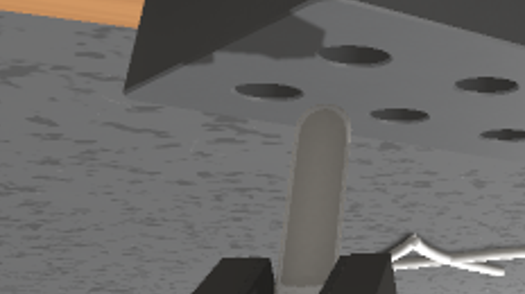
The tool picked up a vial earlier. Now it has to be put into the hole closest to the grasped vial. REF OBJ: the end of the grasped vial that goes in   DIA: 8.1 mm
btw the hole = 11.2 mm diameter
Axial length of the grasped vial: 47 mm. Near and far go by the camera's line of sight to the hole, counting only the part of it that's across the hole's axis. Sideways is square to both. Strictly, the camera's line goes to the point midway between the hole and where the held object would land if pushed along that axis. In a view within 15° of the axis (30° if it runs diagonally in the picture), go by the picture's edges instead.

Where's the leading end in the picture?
(326, 105)

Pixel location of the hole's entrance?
(354, 57)

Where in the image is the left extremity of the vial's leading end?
(313, 105)

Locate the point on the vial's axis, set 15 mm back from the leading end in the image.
(315, 202)

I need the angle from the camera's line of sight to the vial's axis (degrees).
70

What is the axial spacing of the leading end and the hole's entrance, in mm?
8.9

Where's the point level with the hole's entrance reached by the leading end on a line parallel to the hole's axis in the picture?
(333, 50)

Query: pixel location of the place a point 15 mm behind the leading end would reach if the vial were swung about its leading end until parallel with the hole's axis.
(312, 204)

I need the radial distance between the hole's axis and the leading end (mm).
4.3
